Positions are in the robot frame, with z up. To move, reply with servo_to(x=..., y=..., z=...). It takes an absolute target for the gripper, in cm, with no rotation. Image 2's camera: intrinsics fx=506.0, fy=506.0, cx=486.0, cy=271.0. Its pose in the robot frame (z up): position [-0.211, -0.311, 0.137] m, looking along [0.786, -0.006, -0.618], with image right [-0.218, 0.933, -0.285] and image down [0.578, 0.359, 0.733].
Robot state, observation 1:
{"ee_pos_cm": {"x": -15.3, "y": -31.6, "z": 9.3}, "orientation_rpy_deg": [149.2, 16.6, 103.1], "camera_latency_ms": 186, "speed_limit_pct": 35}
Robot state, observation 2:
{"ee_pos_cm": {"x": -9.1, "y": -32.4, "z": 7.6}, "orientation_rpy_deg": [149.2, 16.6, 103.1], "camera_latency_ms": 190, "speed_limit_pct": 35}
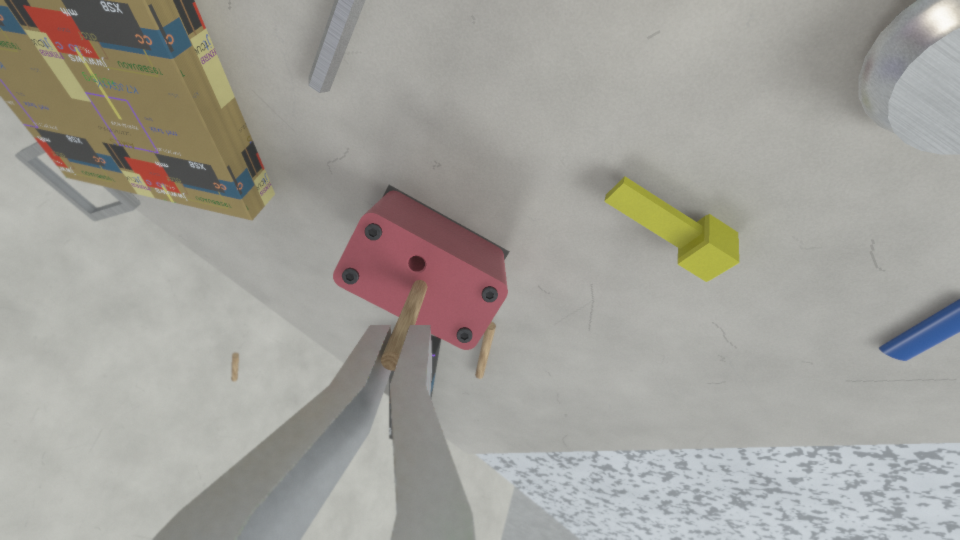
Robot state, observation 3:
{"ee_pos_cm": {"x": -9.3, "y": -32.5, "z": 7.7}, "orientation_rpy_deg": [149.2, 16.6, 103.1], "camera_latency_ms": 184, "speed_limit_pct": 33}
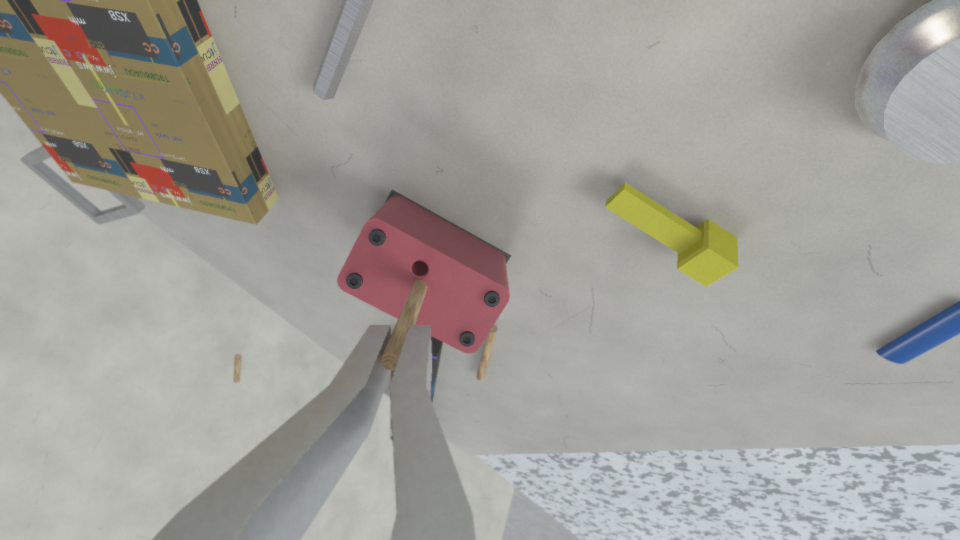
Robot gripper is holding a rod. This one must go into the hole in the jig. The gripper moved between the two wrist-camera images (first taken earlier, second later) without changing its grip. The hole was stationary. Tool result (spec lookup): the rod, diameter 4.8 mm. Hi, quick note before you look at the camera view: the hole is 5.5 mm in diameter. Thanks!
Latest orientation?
[149.2, 16.6, 103.1]
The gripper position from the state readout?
{"x": -9.3, "y": -32.5, "z": 7.7}
